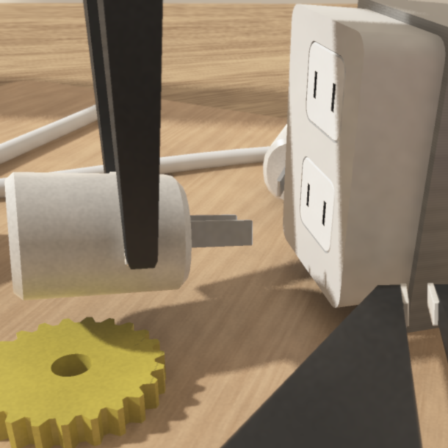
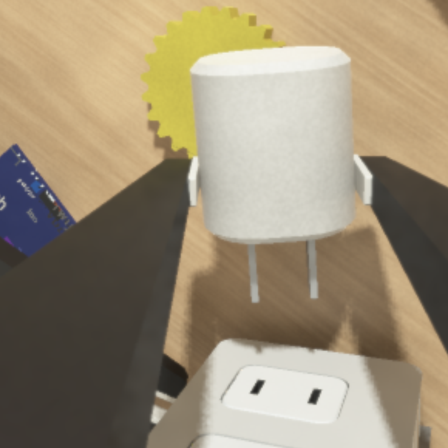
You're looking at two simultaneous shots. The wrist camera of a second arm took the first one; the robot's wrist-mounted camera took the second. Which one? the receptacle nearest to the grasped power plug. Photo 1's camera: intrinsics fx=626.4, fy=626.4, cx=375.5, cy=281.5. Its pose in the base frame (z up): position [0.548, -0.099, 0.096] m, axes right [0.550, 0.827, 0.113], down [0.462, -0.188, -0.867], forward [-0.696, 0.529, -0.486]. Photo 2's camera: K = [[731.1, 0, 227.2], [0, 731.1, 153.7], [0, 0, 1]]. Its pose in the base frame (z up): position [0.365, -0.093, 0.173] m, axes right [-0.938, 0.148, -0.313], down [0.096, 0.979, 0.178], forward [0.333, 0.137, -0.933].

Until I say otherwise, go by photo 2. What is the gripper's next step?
Tilt the grasped power plug's rear end 4.1 degrees right and 3.9 degrees away from the camera, pivoting on its tip. Twist it 17.6 degrees clockwise, as seen from its rear end. Shift the grasped power plug 0.8 mm right and 5.2 mm towards the camera. Then push it straight in.
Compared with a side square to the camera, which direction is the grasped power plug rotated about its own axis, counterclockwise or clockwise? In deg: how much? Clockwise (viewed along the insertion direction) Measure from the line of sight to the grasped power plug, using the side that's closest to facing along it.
2.2 degrees counterclockwise
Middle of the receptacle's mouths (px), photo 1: (315,204)
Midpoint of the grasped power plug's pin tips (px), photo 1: (244,229)
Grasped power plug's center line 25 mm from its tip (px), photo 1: (142,232)
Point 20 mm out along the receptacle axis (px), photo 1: (242,208)
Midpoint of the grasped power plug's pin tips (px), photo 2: (283,295)
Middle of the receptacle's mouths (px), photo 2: (285,391)
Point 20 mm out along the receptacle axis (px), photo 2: (287,304)
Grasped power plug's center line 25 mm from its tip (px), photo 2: (277,186)
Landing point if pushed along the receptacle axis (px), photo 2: (282,379)
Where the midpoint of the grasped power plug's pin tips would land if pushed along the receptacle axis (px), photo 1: (317,223)
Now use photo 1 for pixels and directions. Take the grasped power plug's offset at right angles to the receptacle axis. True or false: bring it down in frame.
False
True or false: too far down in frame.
True
